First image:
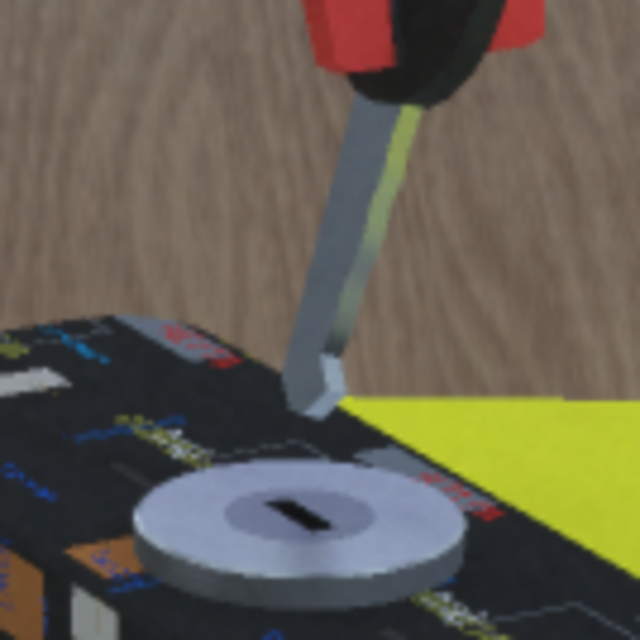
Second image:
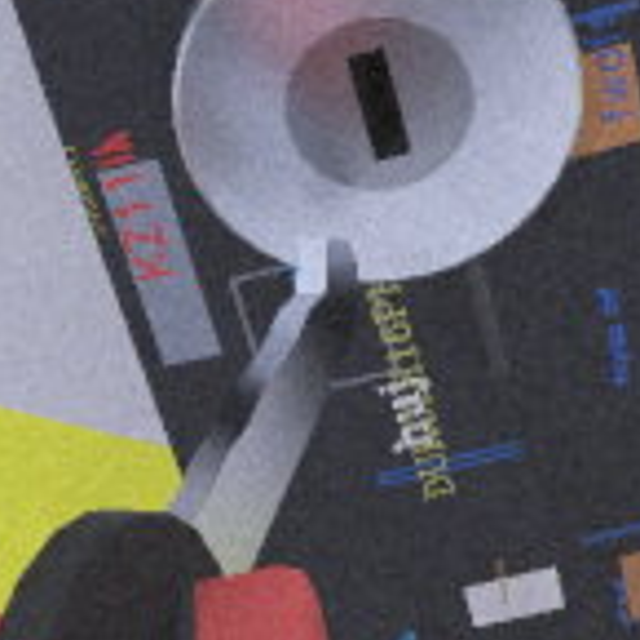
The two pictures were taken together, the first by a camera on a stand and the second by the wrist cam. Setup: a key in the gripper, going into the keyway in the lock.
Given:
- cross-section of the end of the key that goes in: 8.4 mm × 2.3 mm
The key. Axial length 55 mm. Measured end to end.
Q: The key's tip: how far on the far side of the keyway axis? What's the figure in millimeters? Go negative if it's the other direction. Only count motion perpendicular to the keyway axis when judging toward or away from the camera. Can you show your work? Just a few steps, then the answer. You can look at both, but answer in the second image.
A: The second image: tip at (339, 255), keyway at (379, 105)
The first image: tip at (306, 414), keyway at (300, 515)
Let g be the gap along the axis, d the offset away from the second image's camera, and s the offset to the right in the second image
s ≈ -3.8 mm
In the second image it looks 10.6 mm out along the axis: 0.42 g + 0.91 d + 0.03 s = 10.6
In the first image it looks 9.7 mm out along the axis: 0.94 g + 0.33 d - 0.13 s = 9.7
Solving: g = 6.8 mm, d = 8.7 mm
Final answer: 8.7

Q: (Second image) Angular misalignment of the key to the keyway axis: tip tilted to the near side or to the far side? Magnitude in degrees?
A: 10 degrees to the near side

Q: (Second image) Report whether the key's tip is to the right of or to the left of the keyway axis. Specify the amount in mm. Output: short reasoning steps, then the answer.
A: Tip at (339, 255), keyway at (379, 105)
Gap along the axis ≈ 6.8 mm
Pushed straight in, it lands at (337, 211)
Its miss has a component of 50.0 px left
Scale that way ≈ 13.05 px/mm
Offset = 50.0 / 13.05 = 3.8 mm
Final answer: 3.8 mm left

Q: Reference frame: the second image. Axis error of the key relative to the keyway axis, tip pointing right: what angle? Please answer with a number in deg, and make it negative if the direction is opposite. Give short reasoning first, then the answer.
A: Tip at (339, 255)
30 mm back along its center line: (198, 558)
If it were straight, that would be at (350, 506)
The difference has a component of 159.3 px left
At about 16.68 px/mm, that's 159.3 / 16.68 = 9.6 mm
Its tail end leans asin(9.6 / 30) = 19° that way, so its tip points right
Final answer: 19
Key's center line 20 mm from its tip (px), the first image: (360, 212)
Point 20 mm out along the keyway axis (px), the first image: (304, 315)
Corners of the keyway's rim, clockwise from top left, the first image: (262, 503), (288, 498), (338, 527), (311, 532)
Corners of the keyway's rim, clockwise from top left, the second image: (345, 57), (383, 47), (412, 152), (375, 162)
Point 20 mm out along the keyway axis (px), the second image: (393, 235)
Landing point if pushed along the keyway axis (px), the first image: (304, 480)

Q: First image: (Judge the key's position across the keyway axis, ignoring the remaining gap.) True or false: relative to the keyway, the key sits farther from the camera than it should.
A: True
